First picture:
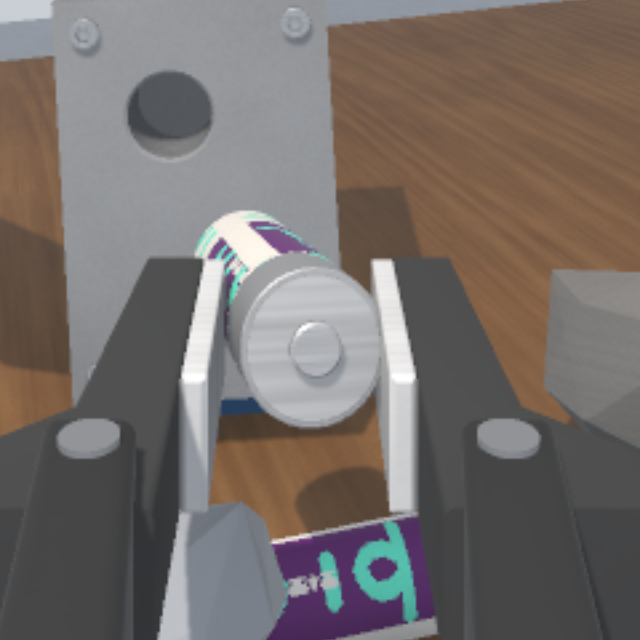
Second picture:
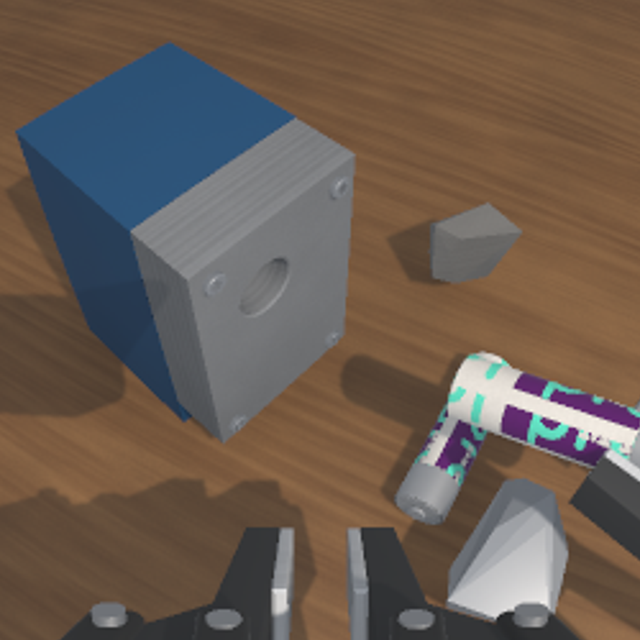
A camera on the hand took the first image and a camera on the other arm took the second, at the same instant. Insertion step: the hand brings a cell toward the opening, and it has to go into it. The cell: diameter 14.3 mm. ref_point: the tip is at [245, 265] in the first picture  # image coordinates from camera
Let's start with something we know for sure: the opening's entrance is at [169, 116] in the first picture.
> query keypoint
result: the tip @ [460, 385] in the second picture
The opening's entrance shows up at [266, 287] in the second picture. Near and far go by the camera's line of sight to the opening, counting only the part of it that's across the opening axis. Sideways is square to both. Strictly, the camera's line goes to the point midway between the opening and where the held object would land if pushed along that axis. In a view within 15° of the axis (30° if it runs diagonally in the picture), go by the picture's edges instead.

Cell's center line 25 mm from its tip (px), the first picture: [273, 299]
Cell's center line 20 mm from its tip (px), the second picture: [546, 415]
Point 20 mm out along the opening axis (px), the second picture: [334, 340]
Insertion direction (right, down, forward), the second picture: [-0.73, -0.52, 0.43]
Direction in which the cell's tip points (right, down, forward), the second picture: [-0.83, -0.26, 0.49]
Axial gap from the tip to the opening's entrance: 44 mm
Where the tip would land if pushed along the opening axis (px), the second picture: [312, 276]
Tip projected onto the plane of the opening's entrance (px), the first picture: [256, 165]

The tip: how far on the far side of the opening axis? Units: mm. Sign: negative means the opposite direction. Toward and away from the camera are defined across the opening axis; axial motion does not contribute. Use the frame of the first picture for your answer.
+5

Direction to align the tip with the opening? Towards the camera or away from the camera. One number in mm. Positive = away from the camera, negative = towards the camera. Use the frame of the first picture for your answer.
-5

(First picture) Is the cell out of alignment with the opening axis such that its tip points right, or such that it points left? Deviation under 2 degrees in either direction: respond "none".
Left

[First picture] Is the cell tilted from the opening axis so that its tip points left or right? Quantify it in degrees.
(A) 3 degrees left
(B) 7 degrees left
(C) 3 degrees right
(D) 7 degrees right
B

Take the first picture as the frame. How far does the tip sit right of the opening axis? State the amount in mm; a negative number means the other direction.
+17

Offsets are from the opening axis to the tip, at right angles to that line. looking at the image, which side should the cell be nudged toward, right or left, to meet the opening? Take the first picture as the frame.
left

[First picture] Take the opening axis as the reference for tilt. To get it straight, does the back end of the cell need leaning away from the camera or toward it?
Away from the camera

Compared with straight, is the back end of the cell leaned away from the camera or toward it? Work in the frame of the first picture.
Toward the camera
